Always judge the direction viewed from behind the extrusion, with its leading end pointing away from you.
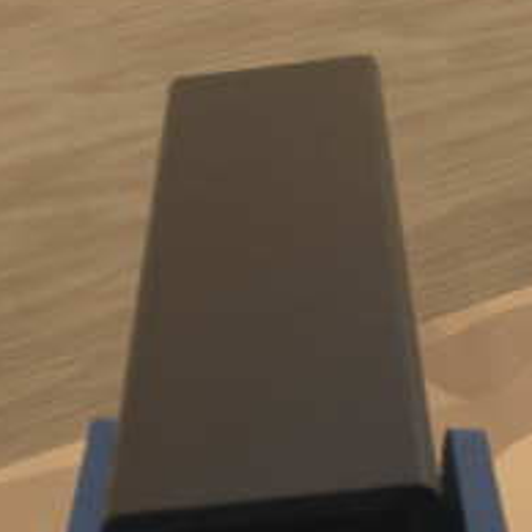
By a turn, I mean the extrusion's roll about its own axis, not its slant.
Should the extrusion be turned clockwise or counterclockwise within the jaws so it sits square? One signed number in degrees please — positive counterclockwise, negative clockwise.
-9
